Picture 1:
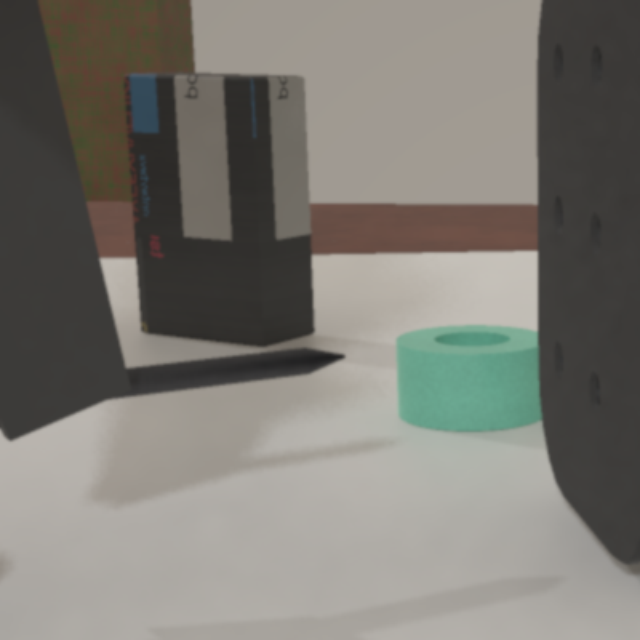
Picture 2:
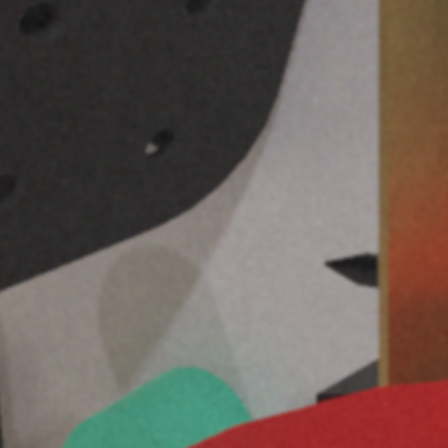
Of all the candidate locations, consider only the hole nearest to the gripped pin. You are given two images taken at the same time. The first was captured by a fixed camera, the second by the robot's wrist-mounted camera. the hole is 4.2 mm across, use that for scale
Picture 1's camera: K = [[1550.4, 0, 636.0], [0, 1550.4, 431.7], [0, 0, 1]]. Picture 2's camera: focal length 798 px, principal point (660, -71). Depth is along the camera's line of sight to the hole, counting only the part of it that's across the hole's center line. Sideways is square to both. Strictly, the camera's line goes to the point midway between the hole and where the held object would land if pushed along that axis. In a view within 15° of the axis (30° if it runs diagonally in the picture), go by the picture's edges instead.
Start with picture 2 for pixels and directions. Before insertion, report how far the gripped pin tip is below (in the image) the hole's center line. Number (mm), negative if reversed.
2.9
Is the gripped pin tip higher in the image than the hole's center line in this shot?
No
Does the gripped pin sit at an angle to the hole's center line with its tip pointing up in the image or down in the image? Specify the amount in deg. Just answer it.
16 degrees down
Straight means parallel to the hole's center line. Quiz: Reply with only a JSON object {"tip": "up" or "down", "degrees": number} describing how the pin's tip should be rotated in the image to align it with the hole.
{"tip": "up", "degrees": 16}
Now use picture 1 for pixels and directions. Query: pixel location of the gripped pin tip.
(344, 356)
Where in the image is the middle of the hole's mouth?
(558, 359)
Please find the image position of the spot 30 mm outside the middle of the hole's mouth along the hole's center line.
(349, 369)
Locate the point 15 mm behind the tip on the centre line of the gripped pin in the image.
(242, 368)
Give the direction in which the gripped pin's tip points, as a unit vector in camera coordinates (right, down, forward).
[0.82, -0.14, 0.56]
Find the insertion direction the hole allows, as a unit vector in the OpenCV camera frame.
[0.96, -0.06, 0.27]
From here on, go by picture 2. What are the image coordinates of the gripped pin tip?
(325, 263)
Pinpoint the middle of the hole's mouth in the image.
(164, 144)
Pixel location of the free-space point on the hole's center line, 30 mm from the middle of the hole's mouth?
(336, 239)
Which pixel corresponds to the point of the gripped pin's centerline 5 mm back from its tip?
(358, 268)
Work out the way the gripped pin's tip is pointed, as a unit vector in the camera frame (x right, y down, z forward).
[-0.96, 0.00, 0.29]
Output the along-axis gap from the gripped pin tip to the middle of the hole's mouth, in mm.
30.3
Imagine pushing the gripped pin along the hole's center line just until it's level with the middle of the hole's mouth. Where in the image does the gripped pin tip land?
(150, 164)
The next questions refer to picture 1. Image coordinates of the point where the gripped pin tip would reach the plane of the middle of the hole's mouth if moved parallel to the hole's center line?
(554, 347)
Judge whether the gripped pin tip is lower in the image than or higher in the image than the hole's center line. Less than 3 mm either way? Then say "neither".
neither
